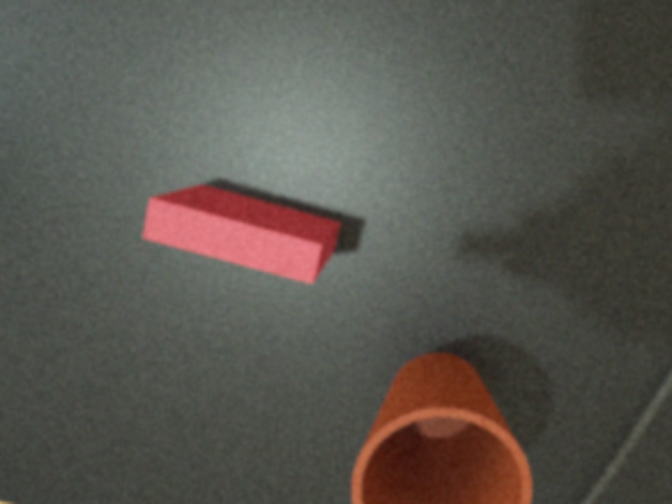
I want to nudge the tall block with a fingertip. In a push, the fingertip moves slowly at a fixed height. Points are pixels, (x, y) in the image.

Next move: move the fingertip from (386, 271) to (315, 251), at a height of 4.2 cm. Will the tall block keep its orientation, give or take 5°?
Yes
